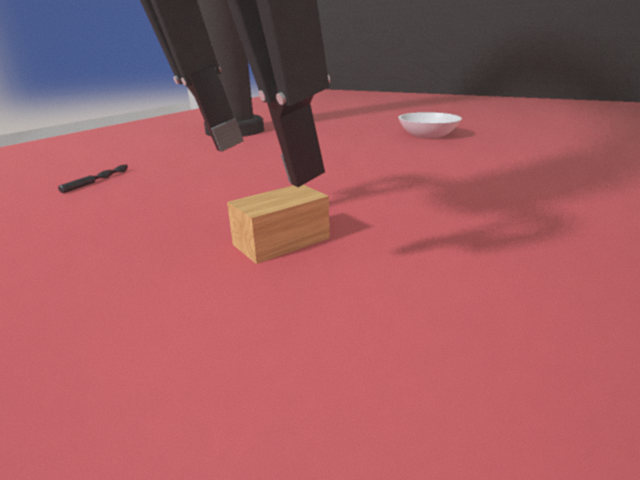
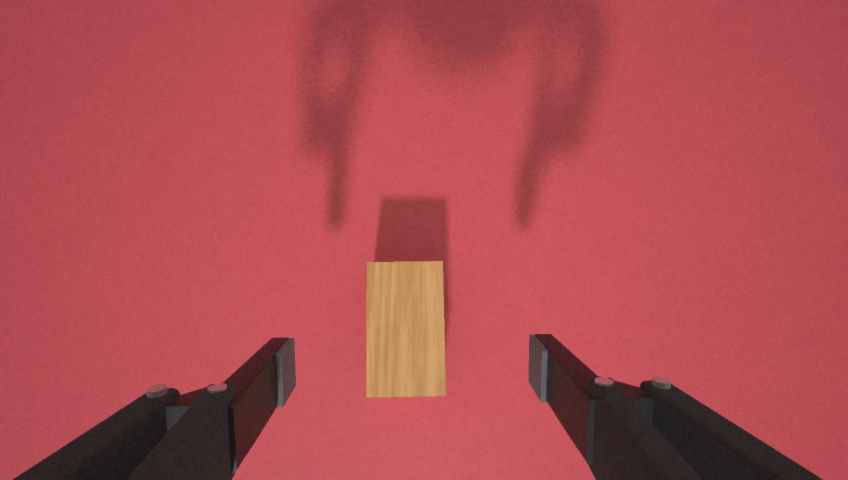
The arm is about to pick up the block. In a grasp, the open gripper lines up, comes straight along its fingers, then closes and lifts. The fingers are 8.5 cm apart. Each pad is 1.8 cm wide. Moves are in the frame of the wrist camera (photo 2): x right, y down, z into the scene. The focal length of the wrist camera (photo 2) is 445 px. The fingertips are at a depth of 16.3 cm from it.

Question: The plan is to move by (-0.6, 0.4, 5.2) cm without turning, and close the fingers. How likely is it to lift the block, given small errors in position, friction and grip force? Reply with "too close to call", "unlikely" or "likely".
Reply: likely

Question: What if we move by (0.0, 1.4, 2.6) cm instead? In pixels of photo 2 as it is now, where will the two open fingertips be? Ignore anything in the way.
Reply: (313, 377) and (514, 374)
